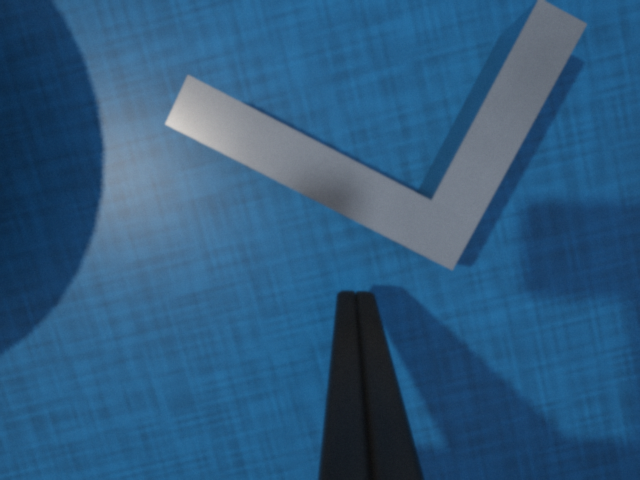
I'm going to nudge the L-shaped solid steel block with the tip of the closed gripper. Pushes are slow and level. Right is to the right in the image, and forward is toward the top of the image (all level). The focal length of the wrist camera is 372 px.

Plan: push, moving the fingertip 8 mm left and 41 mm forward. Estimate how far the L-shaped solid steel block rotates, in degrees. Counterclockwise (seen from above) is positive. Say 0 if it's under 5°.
-14

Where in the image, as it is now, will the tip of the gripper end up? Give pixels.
[329, 166]

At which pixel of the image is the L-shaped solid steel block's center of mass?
[388, 156]

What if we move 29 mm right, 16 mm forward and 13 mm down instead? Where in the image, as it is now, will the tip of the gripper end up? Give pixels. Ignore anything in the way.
[432, 242]
